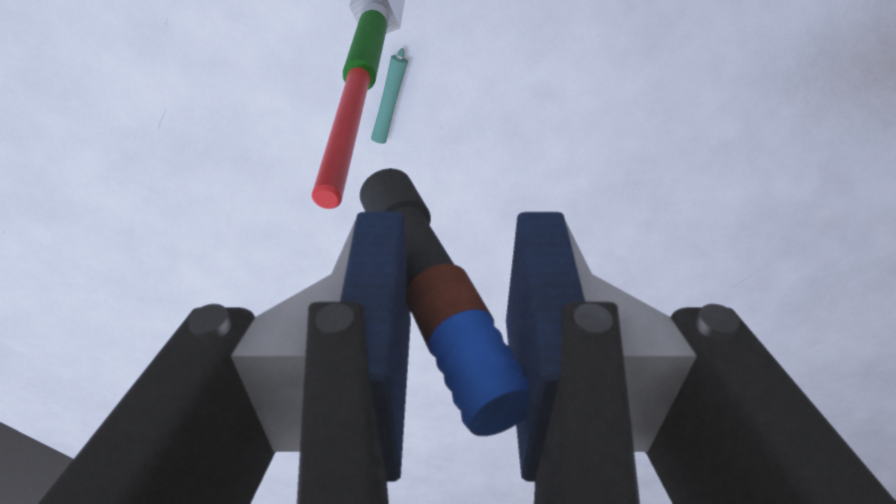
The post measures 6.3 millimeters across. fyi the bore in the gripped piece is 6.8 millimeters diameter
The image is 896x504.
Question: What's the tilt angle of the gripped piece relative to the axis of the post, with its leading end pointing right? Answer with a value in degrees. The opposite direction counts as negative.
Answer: -20.7
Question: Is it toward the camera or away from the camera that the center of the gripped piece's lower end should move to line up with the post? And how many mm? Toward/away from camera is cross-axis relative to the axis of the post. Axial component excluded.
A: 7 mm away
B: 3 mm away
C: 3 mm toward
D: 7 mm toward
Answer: A
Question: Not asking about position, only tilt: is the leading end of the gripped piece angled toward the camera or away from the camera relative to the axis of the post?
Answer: away
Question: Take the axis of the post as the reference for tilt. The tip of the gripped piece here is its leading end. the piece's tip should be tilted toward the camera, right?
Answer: yes
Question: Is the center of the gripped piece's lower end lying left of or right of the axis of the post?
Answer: right
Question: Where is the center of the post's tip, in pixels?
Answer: x=326, y=199
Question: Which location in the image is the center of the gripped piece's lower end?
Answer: x=385, y=191
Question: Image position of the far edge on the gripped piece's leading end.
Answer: x=381, y=213
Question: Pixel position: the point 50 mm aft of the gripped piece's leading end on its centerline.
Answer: x=492, y=394
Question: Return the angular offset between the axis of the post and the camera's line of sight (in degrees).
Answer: 39.1°
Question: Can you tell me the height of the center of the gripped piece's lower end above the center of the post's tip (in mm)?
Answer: 2 mm
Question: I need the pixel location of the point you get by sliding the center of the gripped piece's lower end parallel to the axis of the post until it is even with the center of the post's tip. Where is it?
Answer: x=386, y=185
